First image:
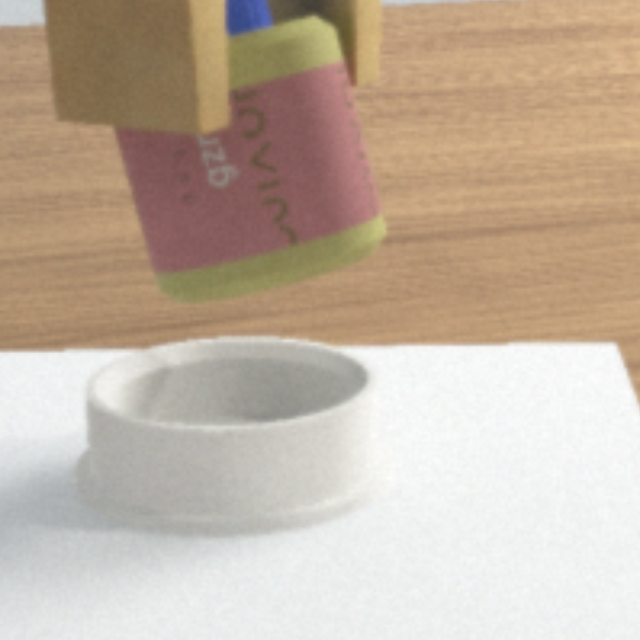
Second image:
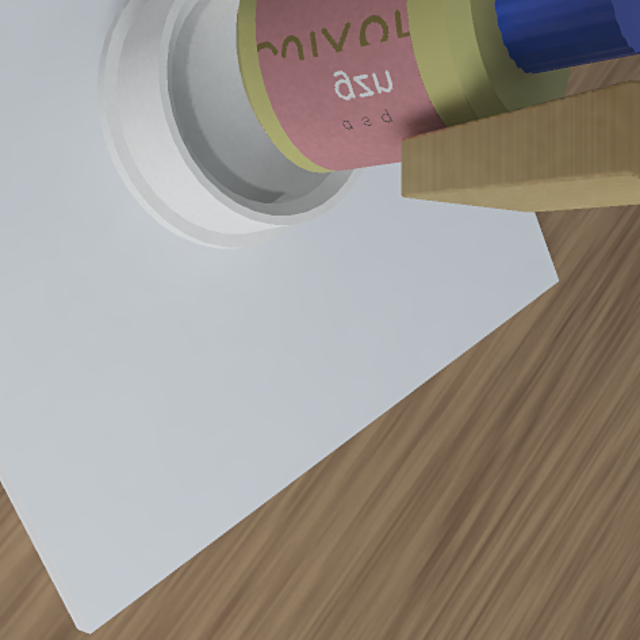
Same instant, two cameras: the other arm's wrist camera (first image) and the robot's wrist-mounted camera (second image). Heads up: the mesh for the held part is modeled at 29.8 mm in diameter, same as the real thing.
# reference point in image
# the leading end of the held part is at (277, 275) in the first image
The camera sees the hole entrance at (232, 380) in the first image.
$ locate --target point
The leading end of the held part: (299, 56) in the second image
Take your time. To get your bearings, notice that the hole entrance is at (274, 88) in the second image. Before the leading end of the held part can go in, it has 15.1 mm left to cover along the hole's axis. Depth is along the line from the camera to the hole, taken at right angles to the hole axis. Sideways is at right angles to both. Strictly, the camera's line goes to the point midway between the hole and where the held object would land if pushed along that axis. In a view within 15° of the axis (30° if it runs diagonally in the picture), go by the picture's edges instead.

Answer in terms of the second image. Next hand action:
Tilt the held part's tail end 7° up in the image and 14° toward the camera, pivoting on its leading end. Shift the held part 2.8 mm down in the image and 6.8 mm away from the camera. Then push it straight in.
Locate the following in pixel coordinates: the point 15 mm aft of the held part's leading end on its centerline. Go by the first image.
(246, 161)
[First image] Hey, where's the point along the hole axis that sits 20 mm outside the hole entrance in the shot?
(226, 232)
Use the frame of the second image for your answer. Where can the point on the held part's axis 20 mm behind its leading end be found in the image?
(440, 24)
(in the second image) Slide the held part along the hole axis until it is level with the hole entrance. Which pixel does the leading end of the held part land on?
(231, 82)
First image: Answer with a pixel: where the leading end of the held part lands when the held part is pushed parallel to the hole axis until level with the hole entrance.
(281, 387)
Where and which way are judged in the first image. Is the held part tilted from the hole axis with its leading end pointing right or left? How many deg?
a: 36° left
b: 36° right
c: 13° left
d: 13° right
d
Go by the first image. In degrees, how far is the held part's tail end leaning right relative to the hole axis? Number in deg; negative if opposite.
-13
